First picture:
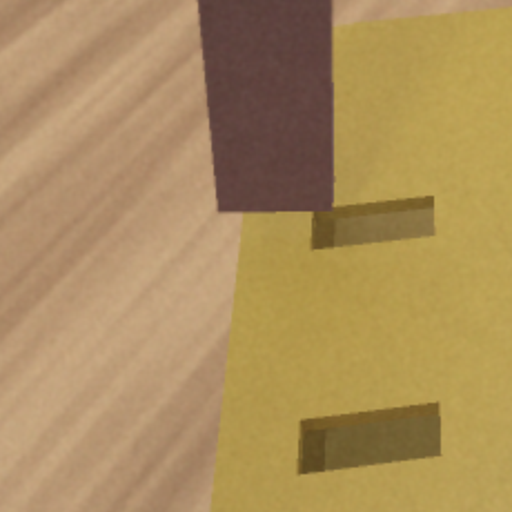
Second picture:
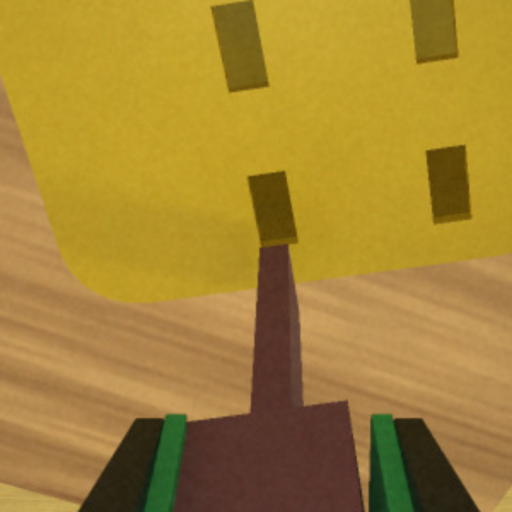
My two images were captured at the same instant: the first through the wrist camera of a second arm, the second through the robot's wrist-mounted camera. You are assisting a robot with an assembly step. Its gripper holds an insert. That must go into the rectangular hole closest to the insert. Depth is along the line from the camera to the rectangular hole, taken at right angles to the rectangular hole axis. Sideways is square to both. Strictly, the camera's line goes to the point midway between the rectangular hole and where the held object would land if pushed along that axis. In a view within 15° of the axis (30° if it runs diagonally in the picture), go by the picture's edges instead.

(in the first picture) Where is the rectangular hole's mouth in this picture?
(373,222)

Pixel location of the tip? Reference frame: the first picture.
(277,201)

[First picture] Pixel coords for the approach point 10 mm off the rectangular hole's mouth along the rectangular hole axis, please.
(361,167)

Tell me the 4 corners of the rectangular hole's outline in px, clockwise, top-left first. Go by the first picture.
(312,209), (433,195), (434,235), (310,250)

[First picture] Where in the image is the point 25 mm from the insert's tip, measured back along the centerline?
(269,50)

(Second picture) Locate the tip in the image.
(279,277)

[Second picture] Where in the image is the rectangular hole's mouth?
(273,210)

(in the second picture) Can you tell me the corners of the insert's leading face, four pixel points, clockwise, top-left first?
(265,249), (283,246), (293,305), (275,308)

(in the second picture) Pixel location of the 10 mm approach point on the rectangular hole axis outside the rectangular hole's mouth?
(272,242)

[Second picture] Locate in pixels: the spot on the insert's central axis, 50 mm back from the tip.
(279,479)

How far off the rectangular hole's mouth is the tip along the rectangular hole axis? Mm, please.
5 mm

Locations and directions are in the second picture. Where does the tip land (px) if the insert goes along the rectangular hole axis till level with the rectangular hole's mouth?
(279,260)

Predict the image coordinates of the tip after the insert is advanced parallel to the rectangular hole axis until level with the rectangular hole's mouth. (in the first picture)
(285,228)

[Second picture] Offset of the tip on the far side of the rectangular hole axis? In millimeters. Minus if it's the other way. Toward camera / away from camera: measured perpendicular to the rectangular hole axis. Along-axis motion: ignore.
11

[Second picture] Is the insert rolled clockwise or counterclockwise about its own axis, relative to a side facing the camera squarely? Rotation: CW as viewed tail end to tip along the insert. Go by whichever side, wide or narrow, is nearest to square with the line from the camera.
Counterclockwise

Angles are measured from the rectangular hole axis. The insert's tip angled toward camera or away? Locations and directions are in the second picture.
away

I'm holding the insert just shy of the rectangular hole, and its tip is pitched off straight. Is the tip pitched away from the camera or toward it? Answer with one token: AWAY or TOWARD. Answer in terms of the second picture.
AWAY

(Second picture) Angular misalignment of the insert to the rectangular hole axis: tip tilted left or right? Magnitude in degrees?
0.0 deg
